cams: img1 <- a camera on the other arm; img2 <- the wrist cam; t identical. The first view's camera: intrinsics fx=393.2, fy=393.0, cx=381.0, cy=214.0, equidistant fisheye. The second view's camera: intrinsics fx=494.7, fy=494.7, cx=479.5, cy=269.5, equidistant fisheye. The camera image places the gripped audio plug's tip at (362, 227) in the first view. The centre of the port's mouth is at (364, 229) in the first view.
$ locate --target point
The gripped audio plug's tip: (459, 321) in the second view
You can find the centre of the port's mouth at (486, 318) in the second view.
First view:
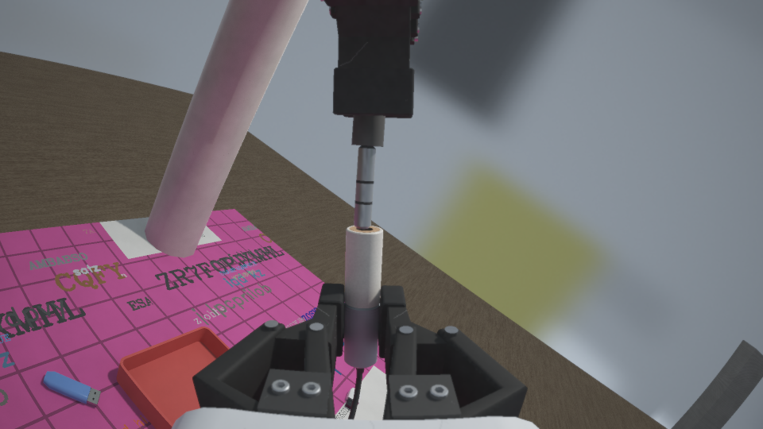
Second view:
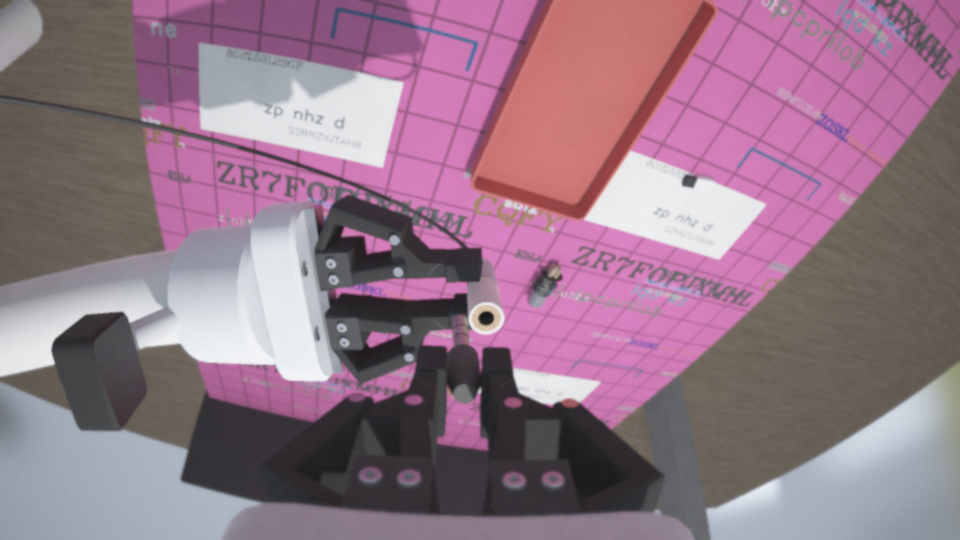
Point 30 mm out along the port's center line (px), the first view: (367, 153)
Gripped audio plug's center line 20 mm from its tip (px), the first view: (365, 173)
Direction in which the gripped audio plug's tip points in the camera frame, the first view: [-0.07, 0.98, 0.16]
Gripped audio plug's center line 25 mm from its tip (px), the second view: (462, 351)
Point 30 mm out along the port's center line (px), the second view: (490, 352)
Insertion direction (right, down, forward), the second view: [-0.04, -0.32, 0.95]
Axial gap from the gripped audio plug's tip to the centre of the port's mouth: 3.0 mm
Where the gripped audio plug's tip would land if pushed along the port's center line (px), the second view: (459, 318)
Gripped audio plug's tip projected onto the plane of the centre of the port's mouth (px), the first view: (361, 235)
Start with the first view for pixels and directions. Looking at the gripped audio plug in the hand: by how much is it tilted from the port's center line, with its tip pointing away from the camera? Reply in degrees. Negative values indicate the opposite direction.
-1.4
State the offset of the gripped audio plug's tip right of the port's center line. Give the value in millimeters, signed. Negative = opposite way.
-1.0
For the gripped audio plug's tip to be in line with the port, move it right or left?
Right
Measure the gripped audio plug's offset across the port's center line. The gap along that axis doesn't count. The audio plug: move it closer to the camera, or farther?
Farther
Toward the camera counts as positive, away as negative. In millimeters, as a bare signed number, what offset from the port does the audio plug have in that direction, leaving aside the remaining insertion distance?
10.9
